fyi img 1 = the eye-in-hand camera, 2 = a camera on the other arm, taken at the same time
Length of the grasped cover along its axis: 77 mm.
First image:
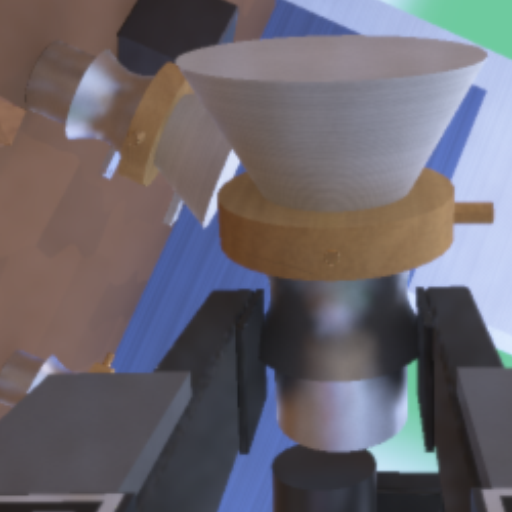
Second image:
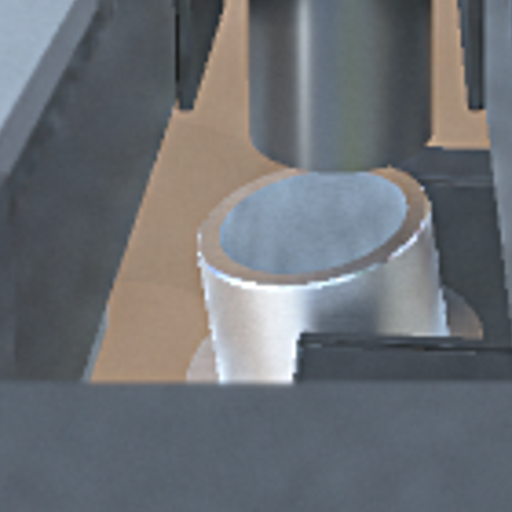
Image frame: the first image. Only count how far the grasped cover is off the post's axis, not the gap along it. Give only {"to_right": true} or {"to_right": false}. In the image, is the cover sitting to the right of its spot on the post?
{"to_right": true}

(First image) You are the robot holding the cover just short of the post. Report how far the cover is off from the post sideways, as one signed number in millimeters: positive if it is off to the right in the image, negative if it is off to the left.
+4.0 mm

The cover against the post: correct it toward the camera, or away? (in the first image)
toward the camera

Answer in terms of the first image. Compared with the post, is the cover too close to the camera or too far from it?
Too far

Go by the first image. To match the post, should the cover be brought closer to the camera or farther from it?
Closer

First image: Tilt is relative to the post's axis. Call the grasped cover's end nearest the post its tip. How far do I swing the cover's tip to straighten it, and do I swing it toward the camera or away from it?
8°, toward the camera

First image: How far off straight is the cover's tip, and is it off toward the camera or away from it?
8°, away from the camera
